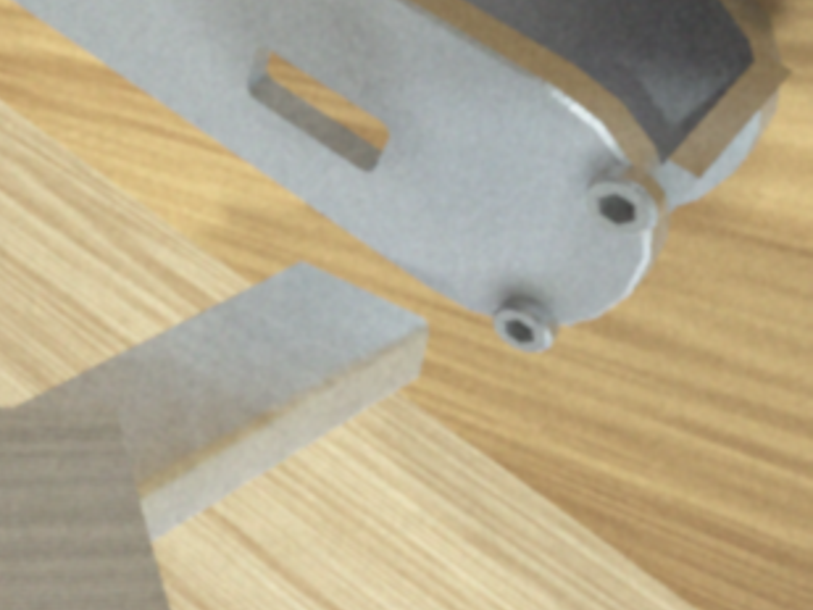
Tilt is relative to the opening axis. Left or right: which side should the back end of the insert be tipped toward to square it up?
Right
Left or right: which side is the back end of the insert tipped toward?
Left
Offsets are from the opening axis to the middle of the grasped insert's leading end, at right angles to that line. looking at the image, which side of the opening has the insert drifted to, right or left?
right
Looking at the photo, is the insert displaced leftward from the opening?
No
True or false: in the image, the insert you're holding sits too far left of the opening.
False
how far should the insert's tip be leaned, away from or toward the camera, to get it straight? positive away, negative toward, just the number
-13°
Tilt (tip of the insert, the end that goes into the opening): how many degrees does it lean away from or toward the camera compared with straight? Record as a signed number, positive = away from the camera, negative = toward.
13°
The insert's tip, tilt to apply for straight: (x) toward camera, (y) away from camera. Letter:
x
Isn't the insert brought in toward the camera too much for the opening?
No
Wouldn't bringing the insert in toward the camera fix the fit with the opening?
Yes
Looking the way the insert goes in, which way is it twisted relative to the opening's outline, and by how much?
Counterclockwise, 21°
